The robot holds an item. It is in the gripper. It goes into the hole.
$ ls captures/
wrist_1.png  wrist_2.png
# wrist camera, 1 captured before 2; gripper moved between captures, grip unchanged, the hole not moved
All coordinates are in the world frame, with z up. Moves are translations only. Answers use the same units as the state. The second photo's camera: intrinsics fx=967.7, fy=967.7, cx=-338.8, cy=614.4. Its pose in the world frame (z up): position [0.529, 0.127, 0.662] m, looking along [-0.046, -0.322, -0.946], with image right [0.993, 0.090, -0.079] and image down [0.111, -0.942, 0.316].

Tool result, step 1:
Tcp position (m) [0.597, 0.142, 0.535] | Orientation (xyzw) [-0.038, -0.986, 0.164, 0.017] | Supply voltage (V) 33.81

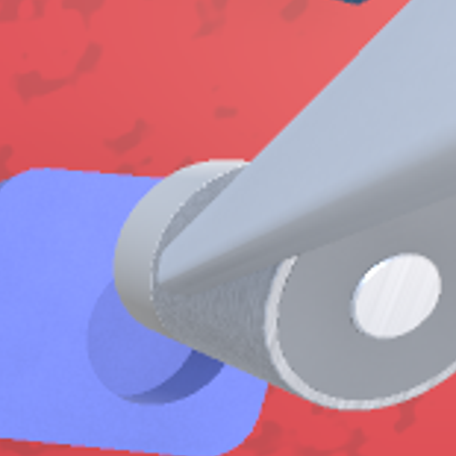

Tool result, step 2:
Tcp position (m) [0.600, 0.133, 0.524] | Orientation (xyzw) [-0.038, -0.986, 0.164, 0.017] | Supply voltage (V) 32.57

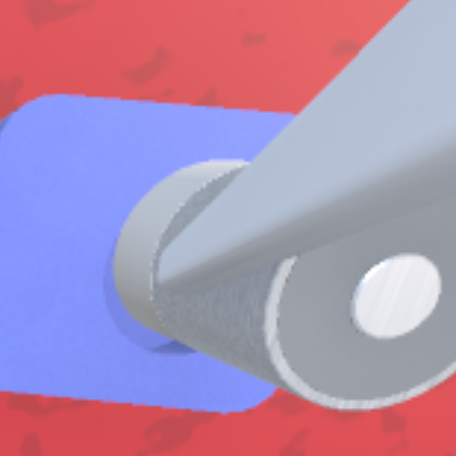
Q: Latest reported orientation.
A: [-0.038, -0.986, 0.164, 0.017]

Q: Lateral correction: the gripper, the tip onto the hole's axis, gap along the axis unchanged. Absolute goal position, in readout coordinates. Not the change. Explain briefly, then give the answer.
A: Now at [0.600, 0.133, 0.524]
Move by [0.002, -0.003, 0.000]
x: 0.600 + 0.002 = 0.602
y: 0.133 - 0.003 = 0.130
z: 0.524 + 0.000 = 0.524
Final answer: [0.602, 0.130, 0.524]

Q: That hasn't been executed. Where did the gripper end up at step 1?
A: [0.597, 0.142, 0.535]
